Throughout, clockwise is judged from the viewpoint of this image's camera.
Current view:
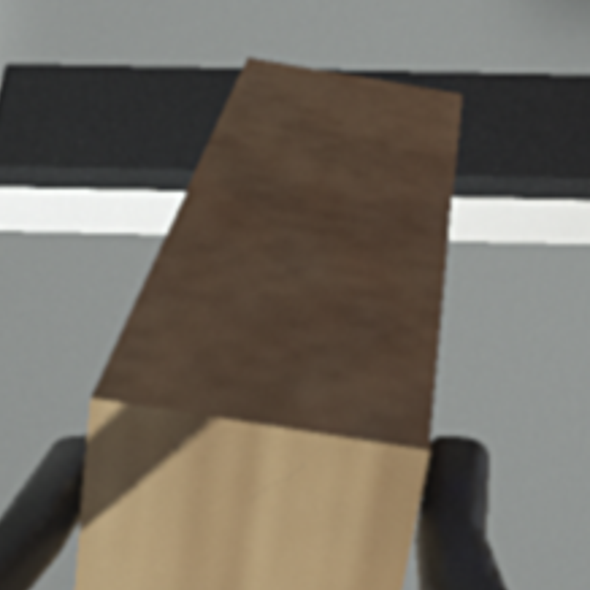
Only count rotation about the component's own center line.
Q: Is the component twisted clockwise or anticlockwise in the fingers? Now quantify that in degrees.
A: clockwise, 10°
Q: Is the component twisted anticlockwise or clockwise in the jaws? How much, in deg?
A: clockwise, 10°
